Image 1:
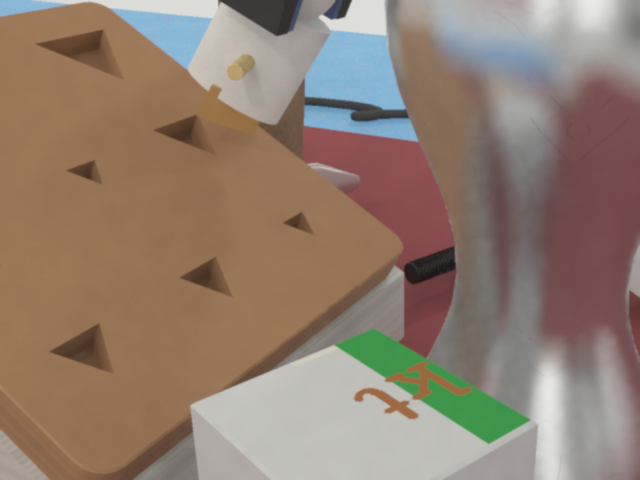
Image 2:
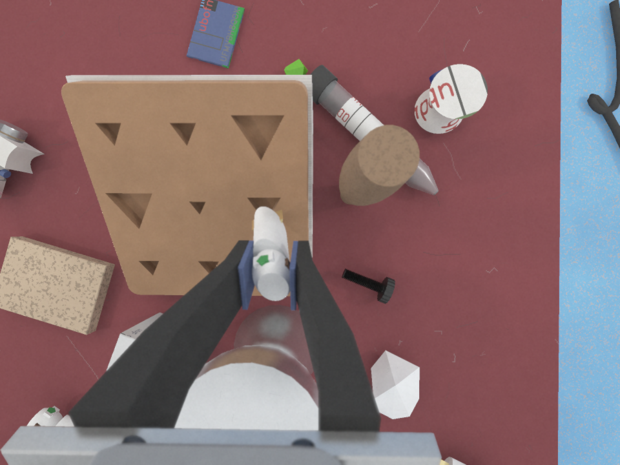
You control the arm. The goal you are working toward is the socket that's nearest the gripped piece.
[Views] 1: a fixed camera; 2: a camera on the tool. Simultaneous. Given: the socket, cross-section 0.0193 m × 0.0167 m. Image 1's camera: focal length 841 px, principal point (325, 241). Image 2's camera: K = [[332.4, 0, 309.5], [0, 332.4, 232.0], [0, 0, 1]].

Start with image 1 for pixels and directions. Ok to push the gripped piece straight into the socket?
Not yet. Swing the gripped piece's back end 7° to the left and 5° toward the viewer, pivoting on its tip. Turn it 19° clockwise, as seen from its back end. Shift the gripped piece 0.68 cm to the left and 0.09 cm toward the viewer. Then push it straight in.
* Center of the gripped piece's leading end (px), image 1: (221, 116)
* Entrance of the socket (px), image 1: (189, 133)
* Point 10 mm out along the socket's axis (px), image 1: (199, 105)
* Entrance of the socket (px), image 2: (264, 206)
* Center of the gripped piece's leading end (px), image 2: (270, 221)
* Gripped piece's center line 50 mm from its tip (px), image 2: (273, 280)
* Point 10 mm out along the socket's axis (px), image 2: (262, 214)
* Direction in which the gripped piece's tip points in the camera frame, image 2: [-0.12, -0.54, 0.83]
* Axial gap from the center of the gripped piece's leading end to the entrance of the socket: 0.87 cm
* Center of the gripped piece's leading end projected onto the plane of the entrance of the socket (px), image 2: (272, 214)
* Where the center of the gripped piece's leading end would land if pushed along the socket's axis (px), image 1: (212, 140)
